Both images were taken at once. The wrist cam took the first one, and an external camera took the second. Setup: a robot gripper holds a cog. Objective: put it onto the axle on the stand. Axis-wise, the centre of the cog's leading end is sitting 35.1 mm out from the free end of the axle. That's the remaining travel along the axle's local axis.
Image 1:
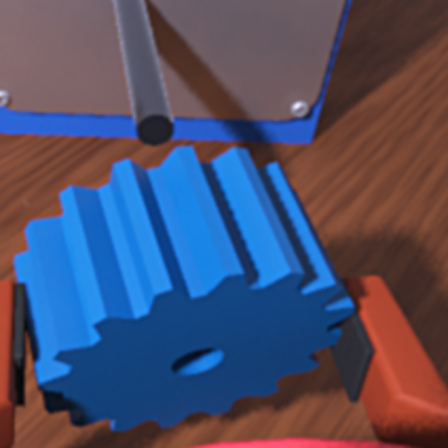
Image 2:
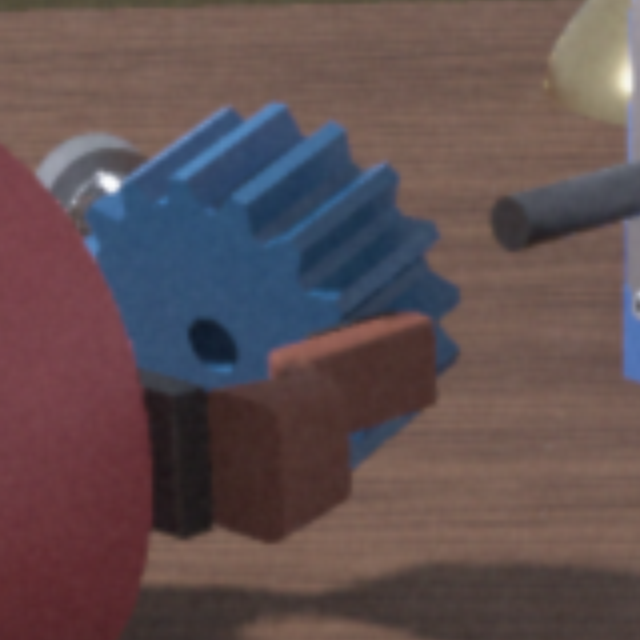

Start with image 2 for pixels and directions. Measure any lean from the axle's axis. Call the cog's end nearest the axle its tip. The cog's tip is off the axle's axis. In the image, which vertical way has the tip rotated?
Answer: Up

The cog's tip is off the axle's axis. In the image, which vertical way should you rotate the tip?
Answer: Down

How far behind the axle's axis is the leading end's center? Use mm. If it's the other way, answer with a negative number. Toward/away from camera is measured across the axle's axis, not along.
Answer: 3.6

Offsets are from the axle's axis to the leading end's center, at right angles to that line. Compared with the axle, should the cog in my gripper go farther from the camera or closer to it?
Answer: It should go closer to the camera.

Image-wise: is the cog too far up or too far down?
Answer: Too far up

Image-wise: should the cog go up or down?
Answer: Down

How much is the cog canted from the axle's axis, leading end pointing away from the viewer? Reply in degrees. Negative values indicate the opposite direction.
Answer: 5

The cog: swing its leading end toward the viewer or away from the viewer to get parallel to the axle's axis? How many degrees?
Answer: 5° toward
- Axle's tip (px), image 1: x=155, y=130
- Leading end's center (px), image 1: x=156, y=241
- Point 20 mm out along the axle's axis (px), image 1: x=167, y=189
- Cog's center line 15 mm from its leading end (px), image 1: x=181, y=316
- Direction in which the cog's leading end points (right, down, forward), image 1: [-0.19, -0.73, 0.66]
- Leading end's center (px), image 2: x=311, y=268
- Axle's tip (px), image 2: x=509, y=224
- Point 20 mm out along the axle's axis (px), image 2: x=408, y=252
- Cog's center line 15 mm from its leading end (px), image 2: x=248, y=317
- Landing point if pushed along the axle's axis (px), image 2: x=490, y=218
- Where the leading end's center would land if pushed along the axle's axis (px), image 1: x=137, y=129
